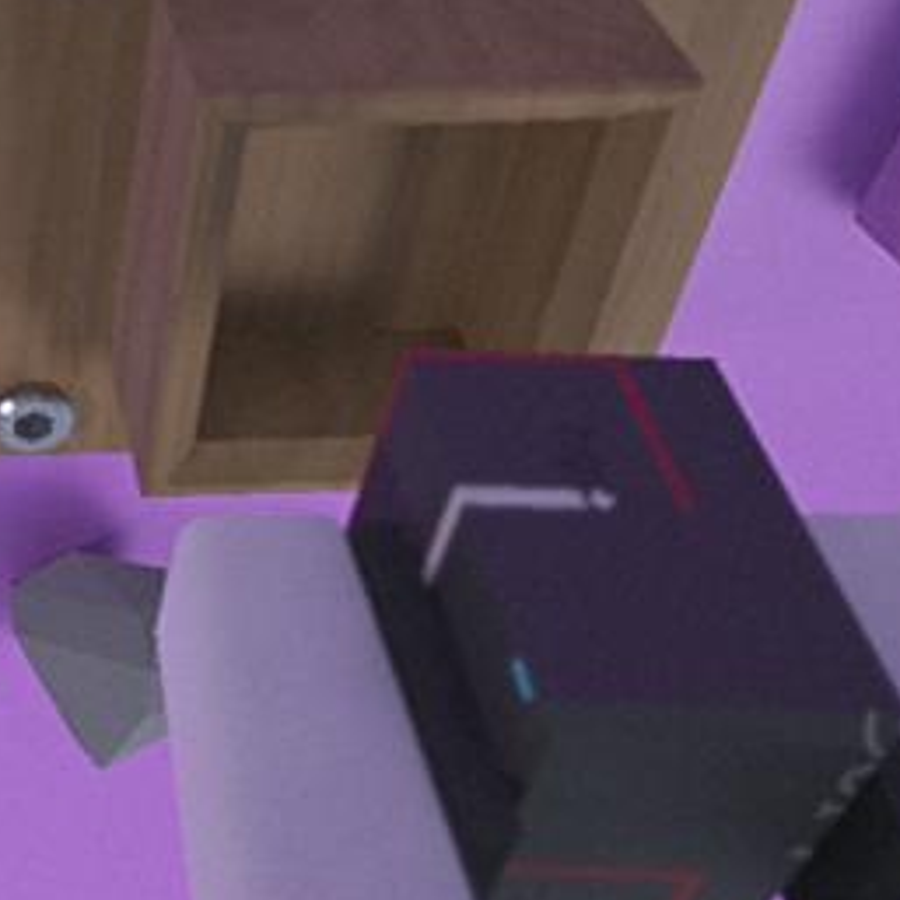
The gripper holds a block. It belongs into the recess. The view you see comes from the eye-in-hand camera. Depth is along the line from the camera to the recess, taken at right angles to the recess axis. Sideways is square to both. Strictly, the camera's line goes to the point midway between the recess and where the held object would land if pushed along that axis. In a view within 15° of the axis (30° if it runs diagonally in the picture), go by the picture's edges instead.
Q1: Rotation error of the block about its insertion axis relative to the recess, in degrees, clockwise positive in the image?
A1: +2
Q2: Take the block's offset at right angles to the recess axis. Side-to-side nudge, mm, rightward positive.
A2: -1.3 mm
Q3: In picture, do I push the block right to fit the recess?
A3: No
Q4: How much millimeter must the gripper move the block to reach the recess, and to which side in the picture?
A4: 1.3 mm to the left
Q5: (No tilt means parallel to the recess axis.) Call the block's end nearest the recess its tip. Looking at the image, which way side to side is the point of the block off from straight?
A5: Right
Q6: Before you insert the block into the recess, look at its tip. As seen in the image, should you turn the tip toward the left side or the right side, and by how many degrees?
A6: The left side, 3 degrees
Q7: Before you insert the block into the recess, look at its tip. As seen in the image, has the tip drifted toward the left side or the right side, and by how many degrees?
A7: The right side, 3 degrees
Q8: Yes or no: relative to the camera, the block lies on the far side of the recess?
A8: No
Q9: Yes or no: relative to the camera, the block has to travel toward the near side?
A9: No
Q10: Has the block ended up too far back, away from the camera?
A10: No
